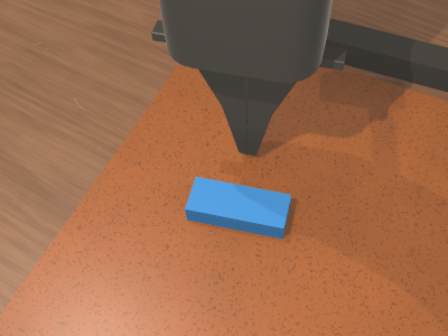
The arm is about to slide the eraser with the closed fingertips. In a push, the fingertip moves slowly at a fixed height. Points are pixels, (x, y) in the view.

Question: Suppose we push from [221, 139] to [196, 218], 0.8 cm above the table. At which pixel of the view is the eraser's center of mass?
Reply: [238, 207]

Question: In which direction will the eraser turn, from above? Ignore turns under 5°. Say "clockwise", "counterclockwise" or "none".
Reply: counterclockwise
